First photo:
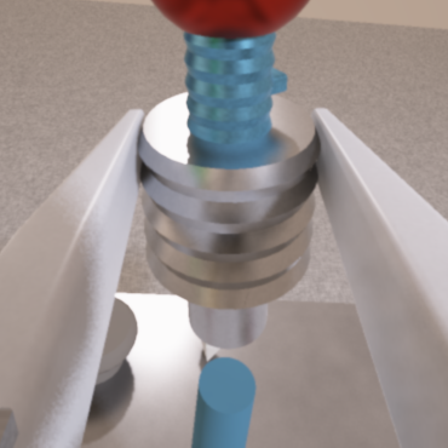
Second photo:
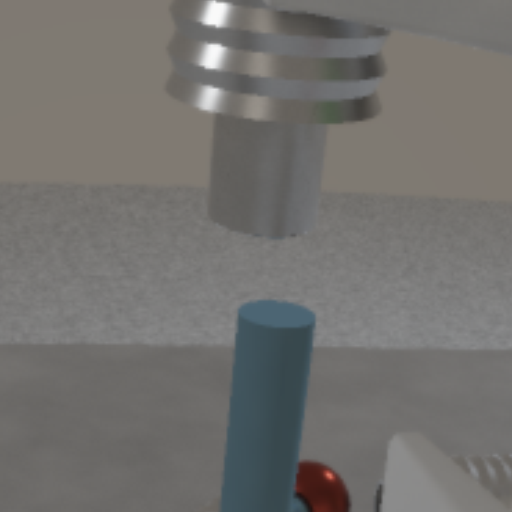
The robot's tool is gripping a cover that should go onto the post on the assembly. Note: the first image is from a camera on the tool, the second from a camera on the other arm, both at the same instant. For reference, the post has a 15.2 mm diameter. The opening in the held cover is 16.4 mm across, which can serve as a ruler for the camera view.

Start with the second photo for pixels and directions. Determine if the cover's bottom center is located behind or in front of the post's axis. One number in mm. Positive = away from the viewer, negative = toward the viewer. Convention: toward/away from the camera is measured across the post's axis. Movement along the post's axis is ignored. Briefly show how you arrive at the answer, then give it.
The second photo: bottom at (261, 218), post at (276, 313)
The first photo: bottom at (227, 313), post at (227, 383)
Let g be the gap along the axis, d the offset away from the second photo's camera, and s the offset to the right in the second photo
s ≈ -4.6 mm
In the second photo it looks 17.4 mm out along the axis: 0.94 g + 0.34 d = 17.4
In the first photo it looks -2.6 mm across the axis (right is positive): 1.0 d - 0.04 s = -2.6
Solving: g = 19.5 mm, d = -2.8 mm
=> -2.8
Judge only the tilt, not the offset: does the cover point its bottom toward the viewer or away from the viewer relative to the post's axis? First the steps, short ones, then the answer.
If it were straight, the cover would be seen about 75° from end-on
It's seen about 70° from end-on
Its rear end leans 75 - 70 = 5° toward the viewer, so its bottom points away from the viewer
=> away
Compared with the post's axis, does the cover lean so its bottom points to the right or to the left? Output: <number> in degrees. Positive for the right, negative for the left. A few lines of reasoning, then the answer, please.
Bottom at (261, 218)
30 mm back along its center line: (276, 59)
If it were straight, that would be at (273, 57)
The difference has a component of 3.2 px to the right
At about 5.69 px/mm, that's 3.2 / 5.69 = 0.6 mm
Its rear end leans asin(0.6 / 30) = 1° that way, so its bottom points to the left
=> -1
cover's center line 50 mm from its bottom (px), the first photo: (228, 145)
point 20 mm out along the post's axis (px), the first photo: (235, 329)
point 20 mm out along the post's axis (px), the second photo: (286, 214)
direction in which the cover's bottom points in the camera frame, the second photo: [-0.04, 0.87, 0.49]
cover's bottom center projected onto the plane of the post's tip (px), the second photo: (252, 316)
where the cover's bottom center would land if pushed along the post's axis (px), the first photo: (220, 365)
